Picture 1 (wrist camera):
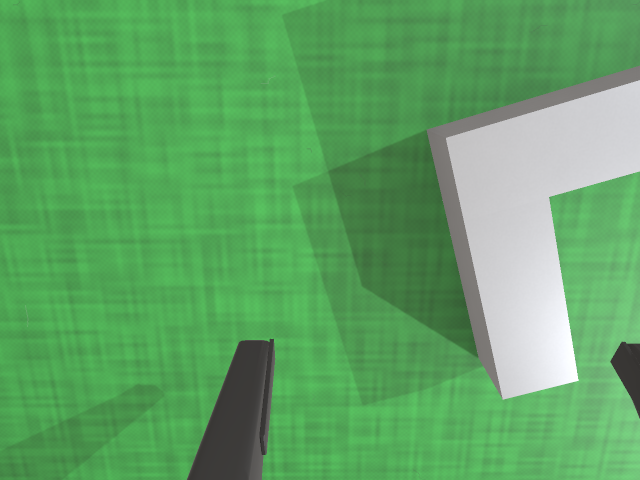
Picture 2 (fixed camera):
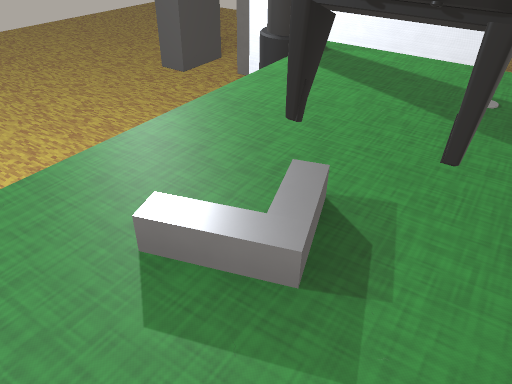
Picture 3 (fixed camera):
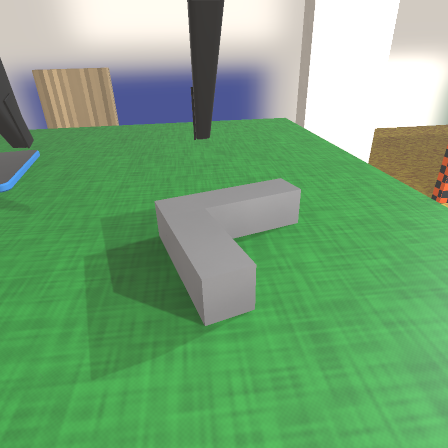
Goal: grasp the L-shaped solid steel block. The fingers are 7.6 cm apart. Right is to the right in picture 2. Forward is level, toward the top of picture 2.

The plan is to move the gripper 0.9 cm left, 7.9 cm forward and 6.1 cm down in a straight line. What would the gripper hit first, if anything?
Nothing
